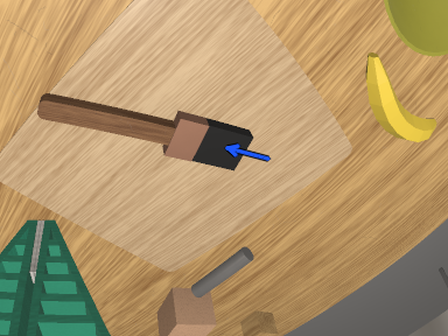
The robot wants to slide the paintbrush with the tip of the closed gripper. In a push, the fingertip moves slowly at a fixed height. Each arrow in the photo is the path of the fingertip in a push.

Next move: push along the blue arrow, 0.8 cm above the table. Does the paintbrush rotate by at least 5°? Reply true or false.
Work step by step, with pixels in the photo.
The push goes from (267, 158) to (227, 148).
In the photo, it goes mostly left.
The center of mass is at (165, 132).
The push's line passes through the center of mass.
Pushing left, through the center of mass, slides it with almost no turn.
Answer: false
